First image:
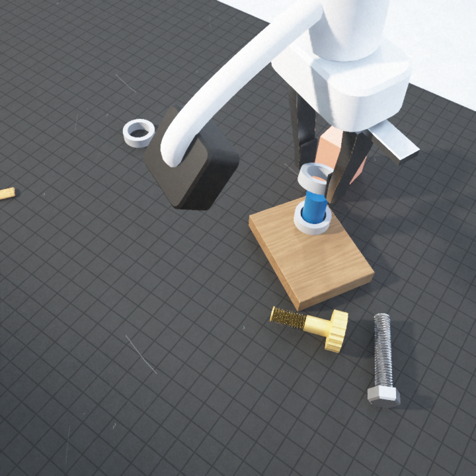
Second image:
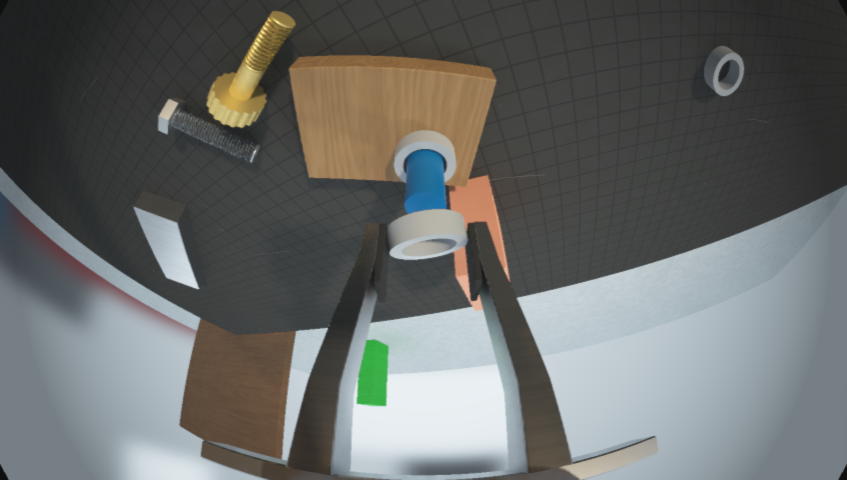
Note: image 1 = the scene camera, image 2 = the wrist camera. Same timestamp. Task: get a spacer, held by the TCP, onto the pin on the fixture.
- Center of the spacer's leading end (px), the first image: x=316, y=183
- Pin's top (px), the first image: x=318, y=192
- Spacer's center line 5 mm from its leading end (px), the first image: x=318, y=178
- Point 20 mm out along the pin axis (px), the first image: x=322, y=175
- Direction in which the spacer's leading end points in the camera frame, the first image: [-0.21, 0.77, 0.60]
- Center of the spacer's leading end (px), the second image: x=425, y=225
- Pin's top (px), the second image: x=425, y=206
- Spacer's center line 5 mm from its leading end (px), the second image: x=427, y=237
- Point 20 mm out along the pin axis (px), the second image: x=425, y=246
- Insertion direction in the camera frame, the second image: [0.00, -0.82, 0.58]
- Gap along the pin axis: 13 mm
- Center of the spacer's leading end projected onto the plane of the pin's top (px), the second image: x=425, y=200
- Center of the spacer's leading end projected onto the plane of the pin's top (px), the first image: x=314, y=194
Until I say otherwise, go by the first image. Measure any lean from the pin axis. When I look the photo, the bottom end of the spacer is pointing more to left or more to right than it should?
left
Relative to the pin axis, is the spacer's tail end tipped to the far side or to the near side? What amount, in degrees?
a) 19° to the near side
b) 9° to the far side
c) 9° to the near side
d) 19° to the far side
d
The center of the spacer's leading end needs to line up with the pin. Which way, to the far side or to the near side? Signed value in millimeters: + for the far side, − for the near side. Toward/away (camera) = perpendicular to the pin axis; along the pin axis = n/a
3
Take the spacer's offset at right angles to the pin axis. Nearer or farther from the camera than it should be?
nearer
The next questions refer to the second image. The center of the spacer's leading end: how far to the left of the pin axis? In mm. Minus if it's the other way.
0
